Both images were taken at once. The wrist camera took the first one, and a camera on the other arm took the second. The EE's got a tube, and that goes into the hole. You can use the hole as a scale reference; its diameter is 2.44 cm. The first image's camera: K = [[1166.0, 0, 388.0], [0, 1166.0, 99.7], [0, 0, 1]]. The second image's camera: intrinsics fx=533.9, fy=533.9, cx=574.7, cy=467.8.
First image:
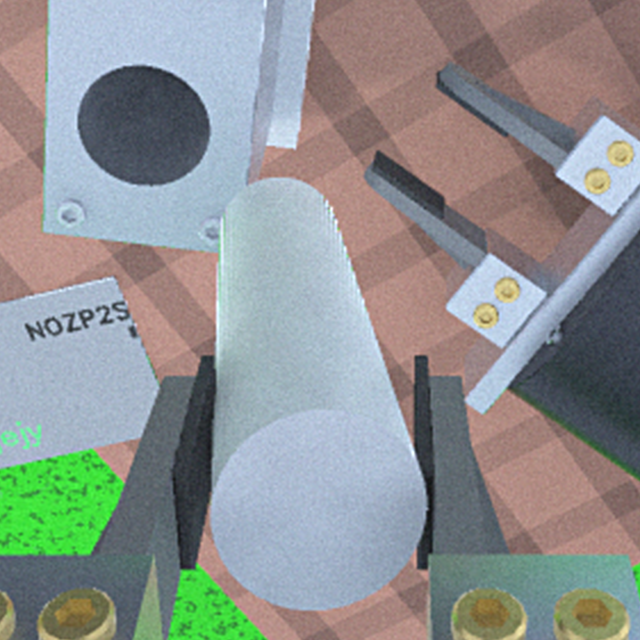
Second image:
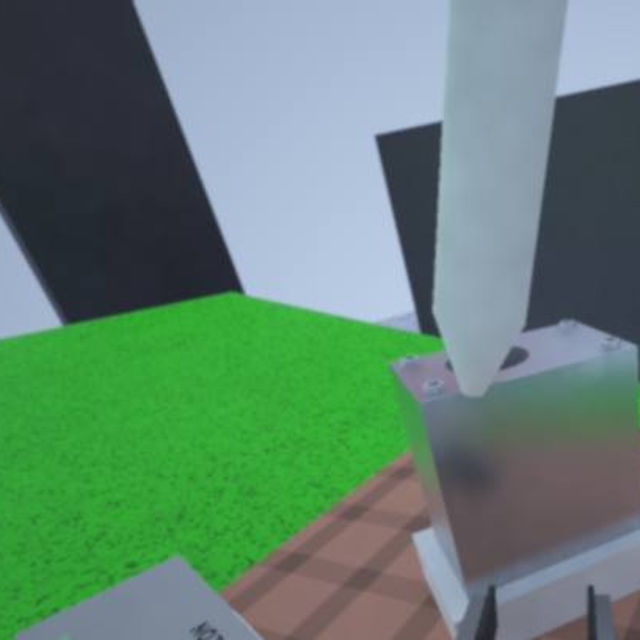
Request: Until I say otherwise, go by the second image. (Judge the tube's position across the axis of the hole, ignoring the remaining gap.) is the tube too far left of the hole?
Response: yes

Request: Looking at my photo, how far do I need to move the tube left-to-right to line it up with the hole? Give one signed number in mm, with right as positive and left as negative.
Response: +5 mm

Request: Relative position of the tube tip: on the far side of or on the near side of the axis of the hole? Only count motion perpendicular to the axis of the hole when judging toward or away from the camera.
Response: near side

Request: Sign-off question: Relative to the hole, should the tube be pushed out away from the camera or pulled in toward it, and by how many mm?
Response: Out away from the camera, 28 mm

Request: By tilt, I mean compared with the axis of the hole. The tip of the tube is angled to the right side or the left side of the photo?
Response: It is angled to the left side.

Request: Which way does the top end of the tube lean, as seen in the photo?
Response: Right
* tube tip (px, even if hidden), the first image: (274, 207)
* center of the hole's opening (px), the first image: (143, 126)
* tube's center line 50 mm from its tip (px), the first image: (287, 294)
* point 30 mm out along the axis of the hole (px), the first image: (107, 203)
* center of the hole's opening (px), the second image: (487, 358)
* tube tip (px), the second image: (472, 393)
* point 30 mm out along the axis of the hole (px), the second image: (468, 247)
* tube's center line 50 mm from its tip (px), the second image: (494, 156)
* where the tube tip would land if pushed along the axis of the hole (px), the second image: (473, 396)
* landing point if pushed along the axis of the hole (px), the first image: (274, 205)
